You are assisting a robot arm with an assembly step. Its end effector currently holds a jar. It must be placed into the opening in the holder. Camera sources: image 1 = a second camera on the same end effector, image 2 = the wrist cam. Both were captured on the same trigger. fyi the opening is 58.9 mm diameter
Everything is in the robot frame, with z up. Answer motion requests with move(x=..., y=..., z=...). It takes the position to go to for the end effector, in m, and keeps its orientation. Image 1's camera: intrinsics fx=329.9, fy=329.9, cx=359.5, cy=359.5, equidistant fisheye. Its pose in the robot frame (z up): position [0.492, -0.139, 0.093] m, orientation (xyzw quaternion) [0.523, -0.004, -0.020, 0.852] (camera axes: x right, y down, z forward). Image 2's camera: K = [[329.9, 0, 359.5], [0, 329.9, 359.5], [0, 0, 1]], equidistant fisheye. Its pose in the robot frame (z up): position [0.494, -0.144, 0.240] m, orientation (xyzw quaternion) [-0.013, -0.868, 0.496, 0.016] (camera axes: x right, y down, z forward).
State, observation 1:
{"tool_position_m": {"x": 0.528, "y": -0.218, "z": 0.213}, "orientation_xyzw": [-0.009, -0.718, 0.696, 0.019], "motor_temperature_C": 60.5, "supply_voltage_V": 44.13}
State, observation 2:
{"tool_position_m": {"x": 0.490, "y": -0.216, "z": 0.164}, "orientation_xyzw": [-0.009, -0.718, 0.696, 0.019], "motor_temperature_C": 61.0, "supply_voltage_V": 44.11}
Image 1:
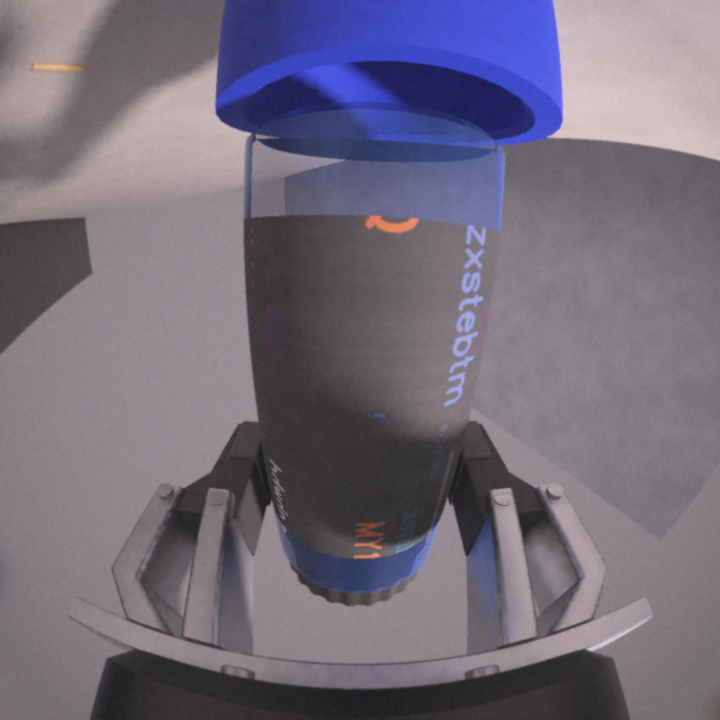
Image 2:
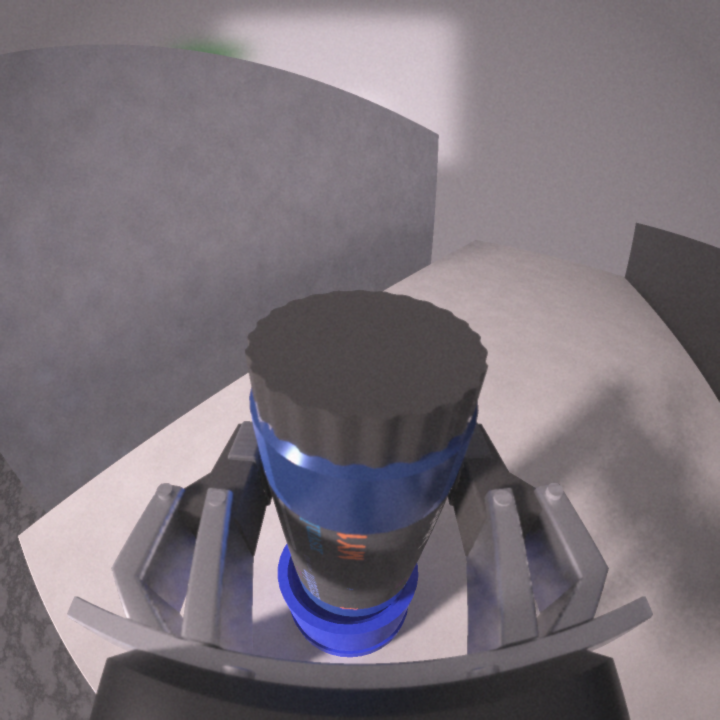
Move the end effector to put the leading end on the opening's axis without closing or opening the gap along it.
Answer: move(x=0.493, y=-0.218, z=0.164)

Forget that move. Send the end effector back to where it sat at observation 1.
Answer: move(x=0.528, y=-0.218, z=0.213)
